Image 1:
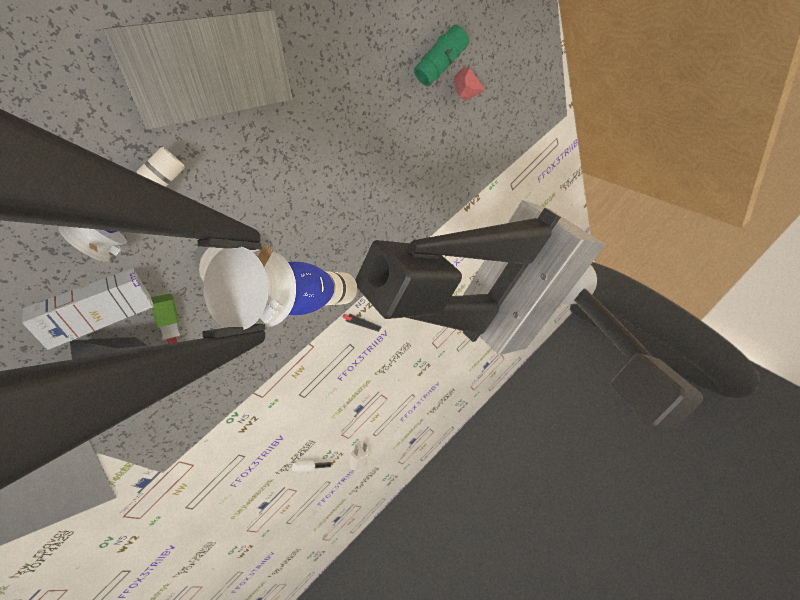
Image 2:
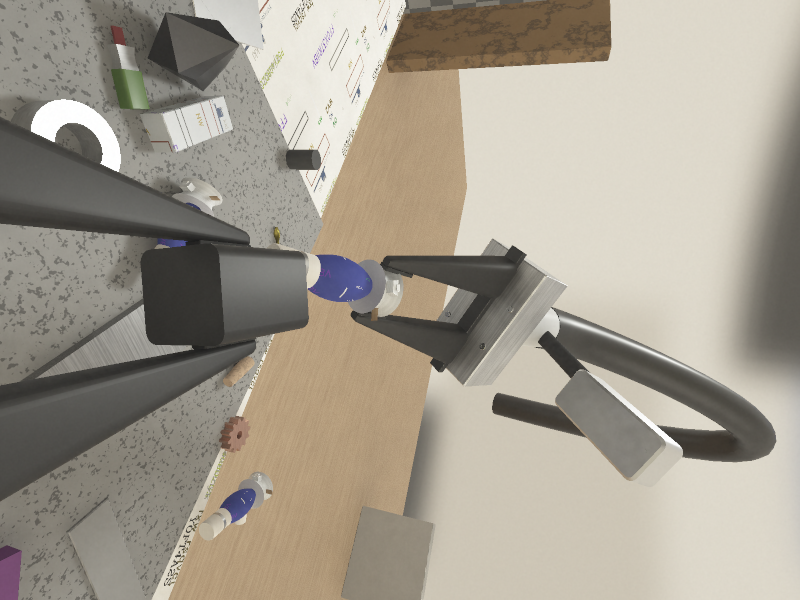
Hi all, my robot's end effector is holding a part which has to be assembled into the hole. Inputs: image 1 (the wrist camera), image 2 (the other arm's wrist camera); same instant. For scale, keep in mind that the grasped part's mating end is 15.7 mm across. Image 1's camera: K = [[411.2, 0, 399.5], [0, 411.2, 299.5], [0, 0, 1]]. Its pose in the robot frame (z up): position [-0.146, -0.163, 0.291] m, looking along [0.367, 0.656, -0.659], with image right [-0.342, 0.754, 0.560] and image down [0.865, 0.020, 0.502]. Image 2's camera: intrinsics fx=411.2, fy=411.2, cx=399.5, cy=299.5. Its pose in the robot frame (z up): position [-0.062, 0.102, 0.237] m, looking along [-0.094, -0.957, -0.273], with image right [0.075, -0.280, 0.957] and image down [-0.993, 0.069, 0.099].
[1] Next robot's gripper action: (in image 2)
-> Tilt the part's back end 12° up in the image and 17° farther from the camera, pivoting on its tip. Shift the part 15.1 mm down in the image and 7.0 mm closer to the camera. Then slide it straight in.
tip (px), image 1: (344, 288)
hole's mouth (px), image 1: (377, 271)
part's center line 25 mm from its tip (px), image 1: (315, 288)
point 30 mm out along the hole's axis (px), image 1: (327, 269)
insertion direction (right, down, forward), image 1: [0.69, -0.03, 0.72]
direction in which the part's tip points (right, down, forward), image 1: [0.39, -0.03, 0.92]
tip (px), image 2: (270, 261)
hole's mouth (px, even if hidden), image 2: (269, 298)
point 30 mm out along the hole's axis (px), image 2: (313, 294)
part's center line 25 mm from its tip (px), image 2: (316, 273)
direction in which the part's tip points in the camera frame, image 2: [-0.62, -0.16, -0.77]
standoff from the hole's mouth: 9.7 mm
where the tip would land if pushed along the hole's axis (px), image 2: (254, 260)
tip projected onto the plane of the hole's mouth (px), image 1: (358, 288)
